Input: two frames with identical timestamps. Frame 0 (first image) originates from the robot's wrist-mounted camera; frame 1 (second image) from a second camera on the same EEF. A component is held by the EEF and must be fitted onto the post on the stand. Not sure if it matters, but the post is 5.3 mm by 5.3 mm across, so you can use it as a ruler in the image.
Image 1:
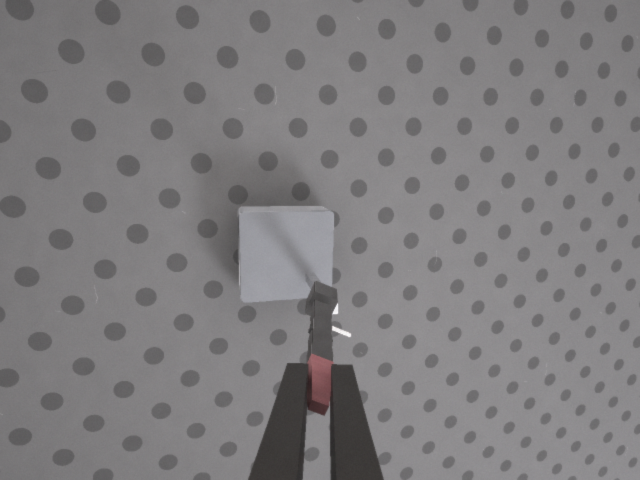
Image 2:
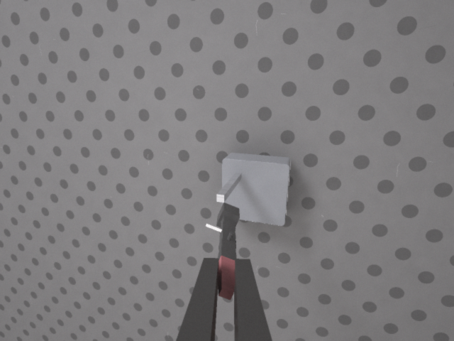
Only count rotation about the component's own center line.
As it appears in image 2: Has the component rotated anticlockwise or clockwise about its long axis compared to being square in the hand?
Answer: clockwise

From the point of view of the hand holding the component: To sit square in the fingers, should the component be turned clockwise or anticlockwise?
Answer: anticlockwise

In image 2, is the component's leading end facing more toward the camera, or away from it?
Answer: away
